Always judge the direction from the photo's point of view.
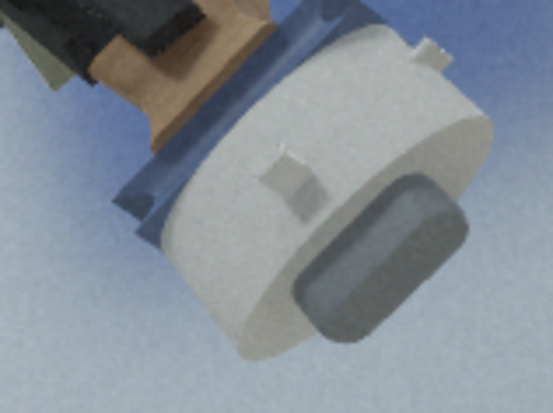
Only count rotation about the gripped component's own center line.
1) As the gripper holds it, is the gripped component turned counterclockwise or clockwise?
counterclockwise
